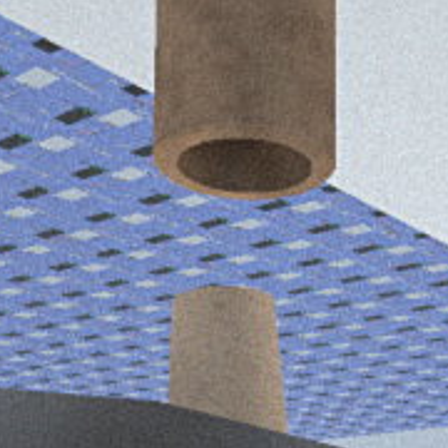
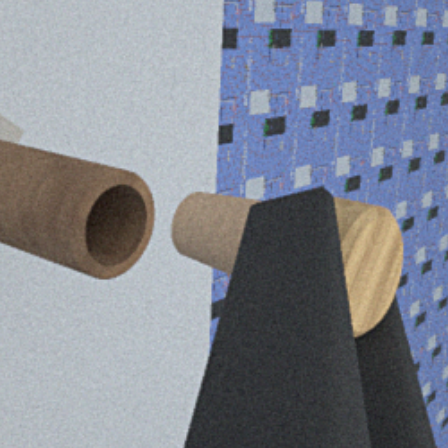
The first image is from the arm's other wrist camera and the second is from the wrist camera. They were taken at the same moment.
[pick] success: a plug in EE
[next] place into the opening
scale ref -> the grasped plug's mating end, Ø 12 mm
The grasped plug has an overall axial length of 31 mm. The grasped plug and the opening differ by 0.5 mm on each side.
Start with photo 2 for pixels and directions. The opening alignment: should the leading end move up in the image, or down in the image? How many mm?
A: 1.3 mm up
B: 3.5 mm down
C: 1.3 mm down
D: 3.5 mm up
B
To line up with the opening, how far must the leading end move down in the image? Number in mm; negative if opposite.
3.5
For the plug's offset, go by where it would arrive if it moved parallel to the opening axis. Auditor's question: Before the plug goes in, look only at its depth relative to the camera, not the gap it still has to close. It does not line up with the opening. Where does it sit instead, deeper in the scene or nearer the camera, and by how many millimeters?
Deeper in the scene, 3.3 mm
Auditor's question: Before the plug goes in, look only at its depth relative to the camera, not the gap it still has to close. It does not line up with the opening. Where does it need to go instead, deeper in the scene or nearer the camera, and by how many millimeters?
Nearer the camera, 3.3 mm
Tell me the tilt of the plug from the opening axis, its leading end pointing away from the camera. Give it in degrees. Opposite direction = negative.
2.3
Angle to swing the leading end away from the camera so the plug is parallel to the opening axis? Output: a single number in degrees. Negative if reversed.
-2.3
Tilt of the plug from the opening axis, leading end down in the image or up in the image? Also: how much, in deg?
down, 0.1 degrees
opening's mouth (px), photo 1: (245, 167)
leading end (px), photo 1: (223, 301)
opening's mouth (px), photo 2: (117, 225)
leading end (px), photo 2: (194, 224)
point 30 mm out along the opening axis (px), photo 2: (274, 273)
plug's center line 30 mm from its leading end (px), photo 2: (368, 272)
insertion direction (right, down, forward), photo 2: [-0.79, -0.19, 0.58]
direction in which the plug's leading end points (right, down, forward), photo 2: [-0.77, -0.18, 0.61]
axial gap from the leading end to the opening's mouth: 12.0 mm
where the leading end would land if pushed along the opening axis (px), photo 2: (137, 208)
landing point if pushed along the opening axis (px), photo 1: (225, 184)
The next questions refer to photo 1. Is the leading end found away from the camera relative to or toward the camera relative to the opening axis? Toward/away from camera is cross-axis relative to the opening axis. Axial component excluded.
away
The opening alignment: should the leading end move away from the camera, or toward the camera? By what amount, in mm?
toward, 4.4 mm
